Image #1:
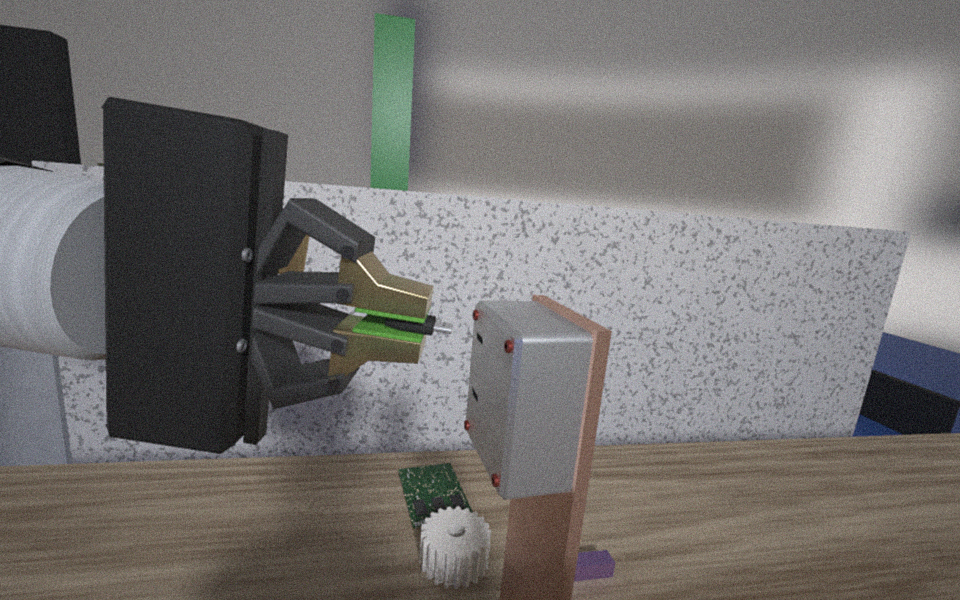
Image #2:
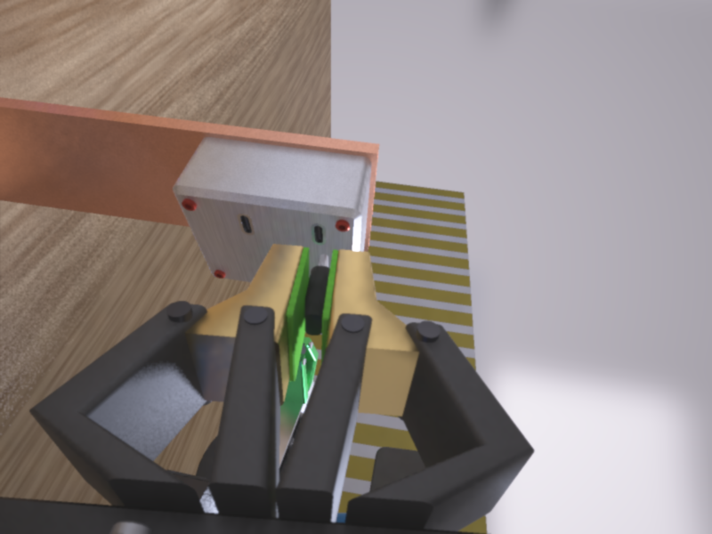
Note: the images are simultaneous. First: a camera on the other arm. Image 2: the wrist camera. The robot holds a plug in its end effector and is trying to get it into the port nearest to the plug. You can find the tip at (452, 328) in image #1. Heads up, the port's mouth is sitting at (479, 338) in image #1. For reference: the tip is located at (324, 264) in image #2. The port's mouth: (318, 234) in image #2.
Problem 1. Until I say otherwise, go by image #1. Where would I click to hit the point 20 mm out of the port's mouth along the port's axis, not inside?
(429, 339)

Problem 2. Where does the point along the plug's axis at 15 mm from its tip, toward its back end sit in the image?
(413, 322)

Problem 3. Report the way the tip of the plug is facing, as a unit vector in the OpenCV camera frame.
[0.99, 0.16, 0.03]

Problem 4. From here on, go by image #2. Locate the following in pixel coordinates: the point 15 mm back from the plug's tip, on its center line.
(318, 297)

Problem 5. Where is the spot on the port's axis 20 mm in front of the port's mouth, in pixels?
(304, 285)

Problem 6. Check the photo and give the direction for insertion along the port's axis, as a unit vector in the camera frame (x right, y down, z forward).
[0.15, -0.80, 0.58]

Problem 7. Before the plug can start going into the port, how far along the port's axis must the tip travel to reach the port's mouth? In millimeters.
11 mm

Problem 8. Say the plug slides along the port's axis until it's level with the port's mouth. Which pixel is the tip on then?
(331, 236)

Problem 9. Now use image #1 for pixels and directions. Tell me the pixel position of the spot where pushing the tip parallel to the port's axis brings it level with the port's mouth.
(480, 328)

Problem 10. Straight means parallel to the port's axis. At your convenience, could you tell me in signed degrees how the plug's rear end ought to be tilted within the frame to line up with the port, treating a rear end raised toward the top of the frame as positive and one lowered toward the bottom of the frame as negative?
-10°

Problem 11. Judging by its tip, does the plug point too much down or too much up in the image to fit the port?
down

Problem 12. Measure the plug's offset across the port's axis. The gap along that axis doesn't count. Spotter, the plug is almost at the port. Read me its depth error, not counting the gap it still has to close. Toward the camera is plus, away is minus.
+1 mm

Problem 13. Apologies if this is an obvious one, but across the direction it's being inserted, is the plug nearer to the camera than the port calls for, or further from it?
nearer

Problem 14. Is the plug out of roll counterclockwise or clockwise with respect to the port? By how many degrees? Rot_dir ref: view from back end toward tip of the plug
0 degrees

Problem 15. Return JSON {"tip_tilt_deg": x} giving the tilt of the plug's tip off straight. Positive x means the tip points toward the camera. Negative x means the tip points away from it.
{"tip_tilt_deg": 14}

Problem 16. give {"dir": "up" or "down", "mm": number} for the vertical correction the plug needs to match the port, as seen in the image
{"dir": "down", "mm": 4}

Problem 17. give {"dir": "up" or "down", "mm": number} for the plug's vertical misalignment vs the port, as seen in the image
{"dir": "up", "mm": 4}

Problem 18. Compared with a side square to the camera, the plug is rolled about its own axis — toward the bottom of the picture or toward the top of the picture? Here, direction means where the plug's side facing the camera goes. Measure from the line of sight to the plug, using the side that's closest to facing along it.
down

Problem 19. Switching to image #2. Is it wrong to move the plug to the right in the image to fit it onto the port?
Yes
